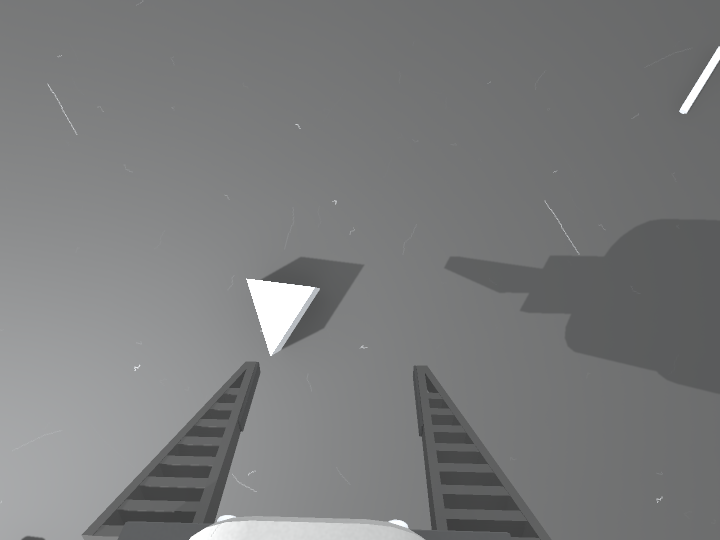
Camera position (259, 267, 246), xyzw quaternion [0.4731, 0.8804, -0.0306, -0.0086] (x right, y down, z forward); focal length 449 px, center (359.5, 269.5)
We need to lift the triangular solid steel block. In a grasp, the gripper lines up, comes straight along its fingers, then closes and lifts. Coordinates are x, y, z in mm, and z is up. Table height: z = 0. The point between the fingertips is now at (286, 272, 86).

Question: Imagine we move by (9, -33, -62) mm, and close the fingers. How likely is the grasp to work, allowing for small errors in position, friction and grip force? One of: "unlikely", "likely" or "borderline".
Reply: borderline

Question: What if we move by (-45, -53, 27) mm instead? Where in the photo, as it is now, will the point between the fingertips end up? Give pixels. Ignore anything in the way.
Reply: (266, 158)

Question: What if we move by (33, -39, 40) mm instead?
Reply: (134, 415)

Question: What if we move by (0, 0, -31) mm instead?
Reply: (341, 357)

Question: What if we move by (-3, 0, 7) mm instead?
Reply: (340, 363)
